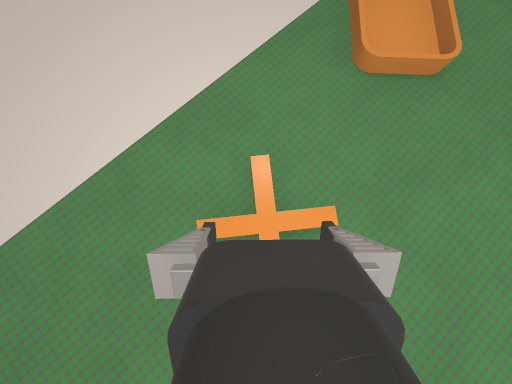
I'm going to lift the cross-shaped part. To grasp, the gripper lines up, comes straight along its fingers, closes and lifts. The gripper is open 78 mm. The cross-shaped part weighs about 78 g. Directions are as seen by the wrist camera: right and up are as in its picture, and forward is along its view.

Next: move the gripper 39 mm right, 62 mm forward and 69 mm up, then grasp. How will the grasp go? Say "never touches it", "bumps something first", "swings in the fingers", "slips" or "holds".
bumps something first

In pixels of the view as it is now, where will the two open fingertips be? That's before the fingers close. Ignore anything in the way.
(265, 154) and (339, 154)
